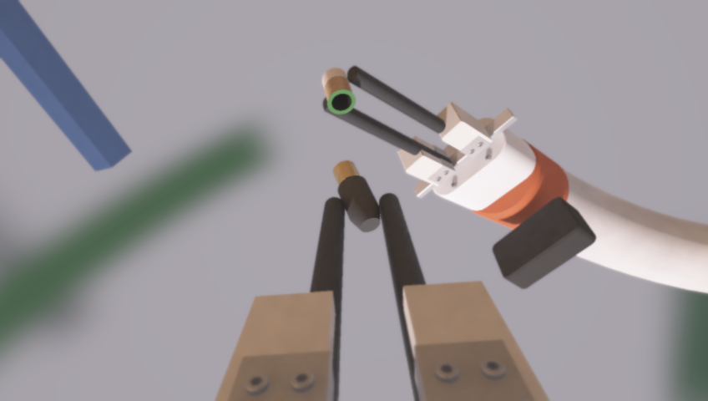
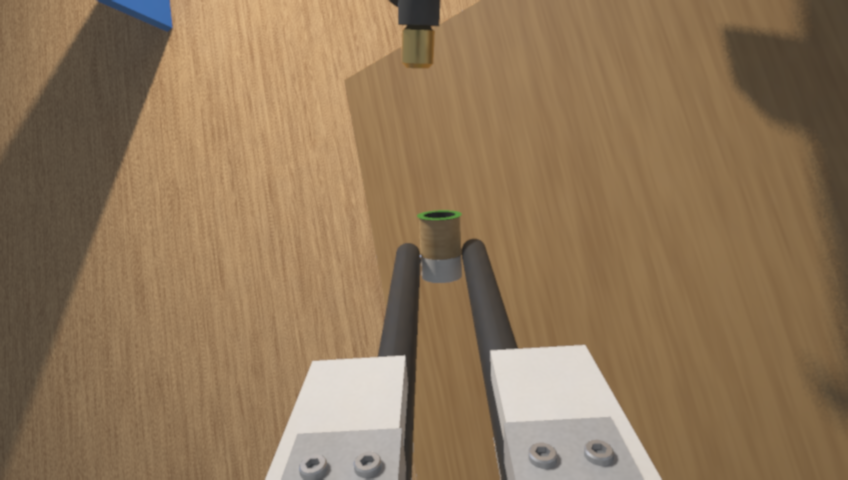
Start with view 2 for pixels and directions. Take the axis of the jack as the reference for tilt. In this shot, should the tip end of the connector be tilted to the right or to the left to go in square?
It should be tilted to the right.
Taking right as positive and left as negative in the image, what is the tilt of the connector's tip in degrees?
-5°
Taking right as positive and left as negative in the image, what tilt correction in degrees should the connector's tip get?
5°
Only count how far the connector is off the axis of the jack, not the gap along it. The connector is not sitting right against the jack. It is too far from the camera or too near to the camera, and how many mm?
Too far from the camera, by 7 mm.
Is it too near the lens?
No
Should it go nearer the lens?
Yes
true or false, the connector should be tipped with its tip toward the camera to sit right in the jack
true
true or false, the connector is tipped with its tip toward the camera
false
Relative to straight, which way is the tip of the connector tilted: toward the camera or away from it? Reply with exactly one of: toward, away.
away
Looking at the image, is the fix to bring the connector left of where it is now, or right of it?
The fix is to bring it right.
